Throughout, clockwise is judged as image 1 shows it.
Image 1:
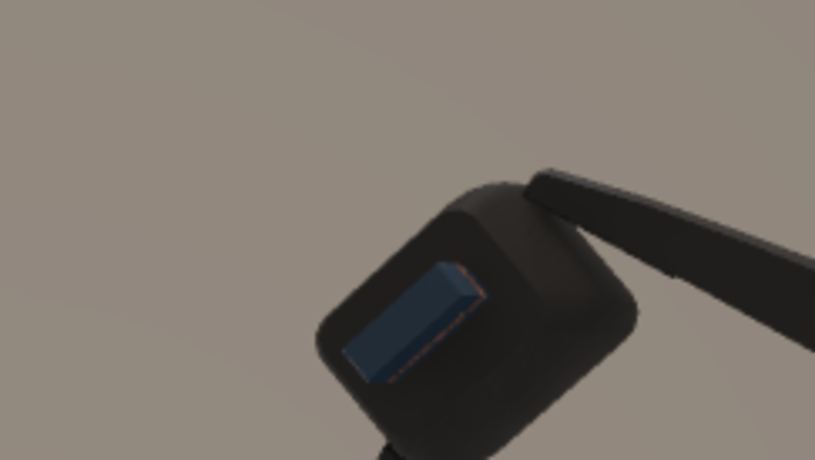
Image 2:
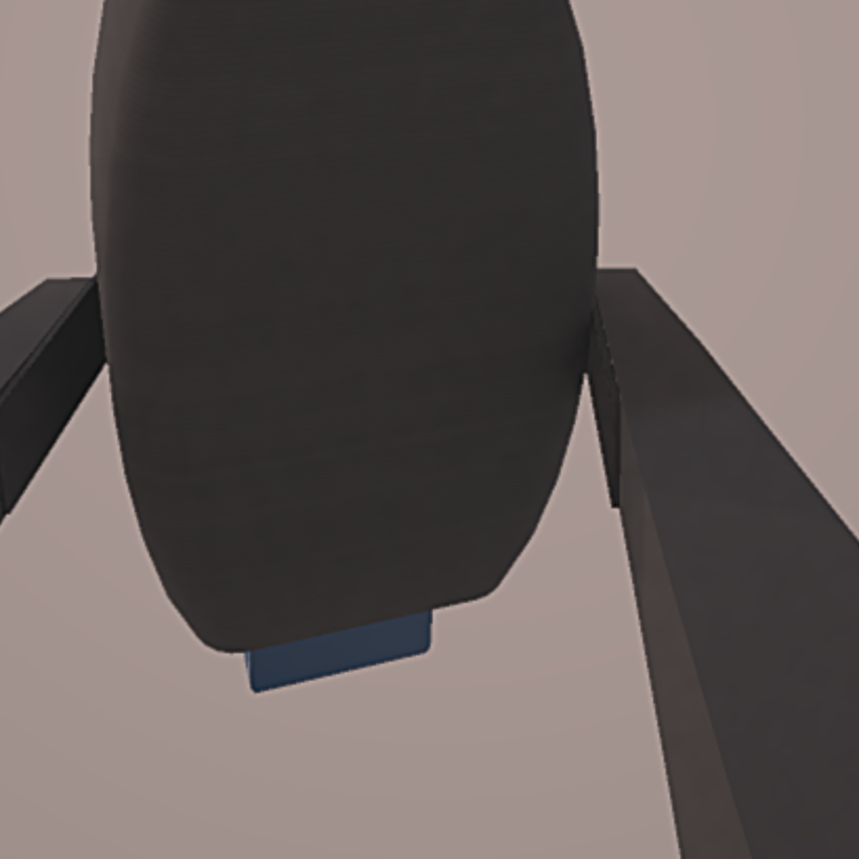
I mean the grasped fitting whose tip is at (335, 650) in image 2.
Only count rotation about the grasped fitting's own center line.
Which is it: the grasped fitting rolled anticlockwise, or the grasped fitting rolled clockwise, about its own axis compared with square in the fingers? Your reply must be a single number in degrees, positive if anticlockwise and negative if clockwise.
-19
